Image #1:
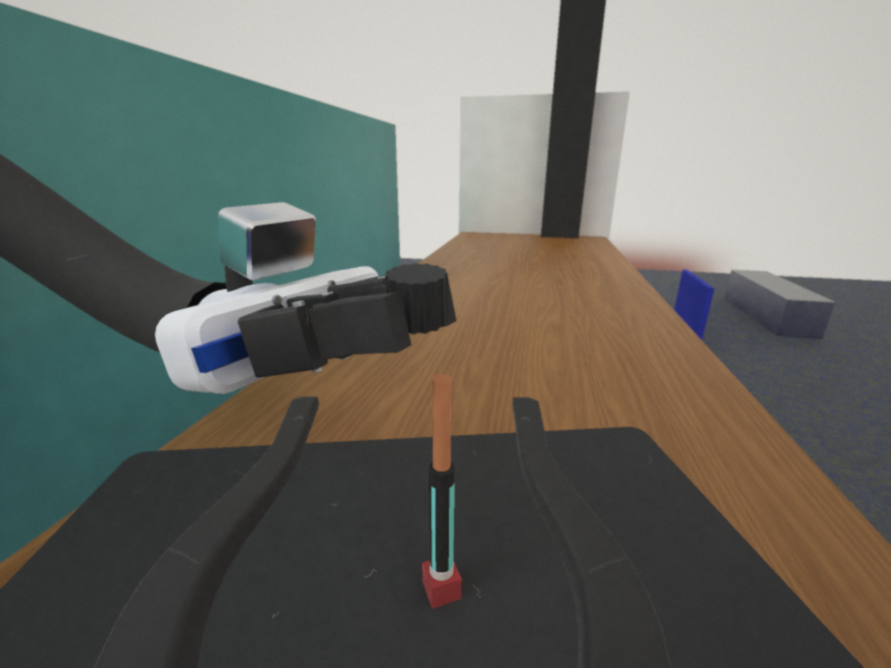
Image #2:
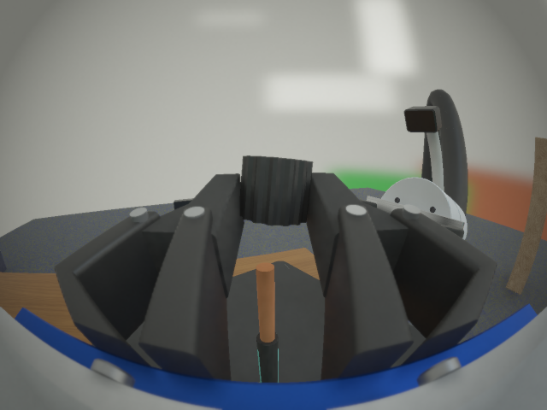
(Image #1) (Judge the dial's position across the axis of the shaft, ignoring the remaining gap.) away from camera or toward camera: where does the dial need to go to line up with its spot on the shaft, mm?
toward camera, 2 mm
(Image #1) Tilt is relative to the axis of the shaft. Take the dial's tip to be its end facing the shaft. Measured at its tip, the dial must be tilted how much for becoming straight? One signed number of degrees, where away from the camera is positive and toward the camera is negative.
-6°
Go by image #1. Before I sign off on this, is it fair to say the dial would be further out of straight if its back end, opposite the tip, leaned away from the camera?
No
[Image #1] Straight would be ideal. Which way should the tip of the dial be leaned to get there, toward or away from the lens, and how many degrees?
Toward the lens, 6°
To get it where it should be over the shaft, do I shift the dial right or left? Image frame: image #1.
right
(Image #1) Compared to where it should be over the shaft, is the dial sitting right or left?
left
